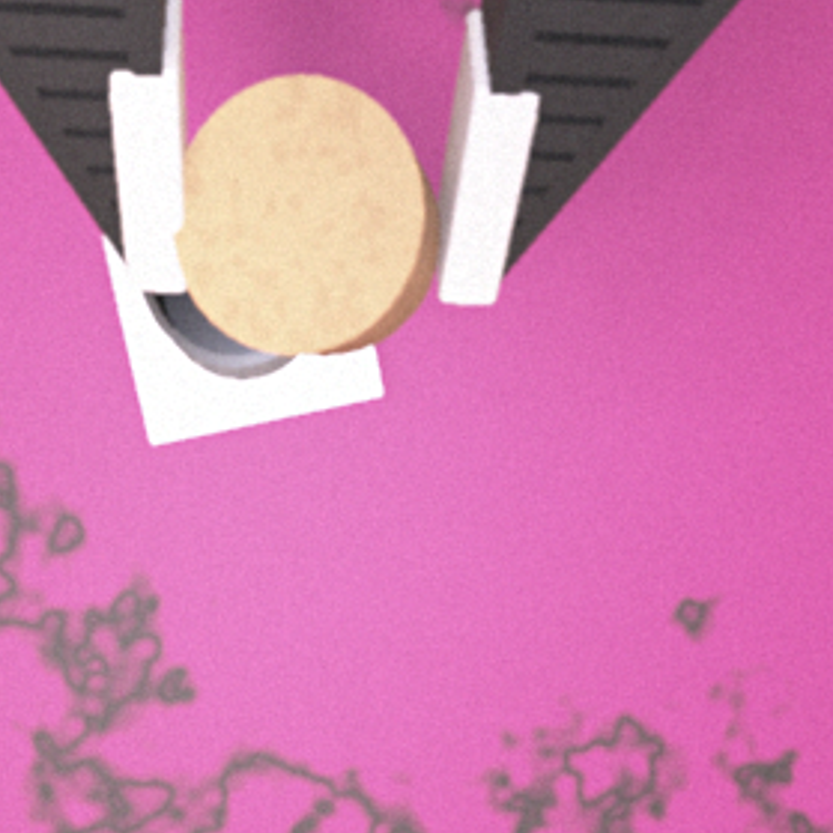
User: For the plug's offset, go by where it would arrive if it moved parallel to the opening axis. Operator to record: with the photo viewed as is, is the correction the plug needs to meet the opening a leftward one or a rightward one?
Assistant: Leftward
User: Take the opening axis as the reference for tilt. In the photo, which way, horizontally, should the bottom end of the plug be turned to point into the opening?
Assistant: Left
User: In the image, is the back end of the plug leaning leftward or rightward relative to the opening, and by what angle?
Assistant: Leftward, 17°
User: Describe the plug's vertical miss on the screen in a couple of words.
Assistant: Too far down
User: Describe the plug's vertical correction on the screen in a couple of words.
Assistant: Move it up
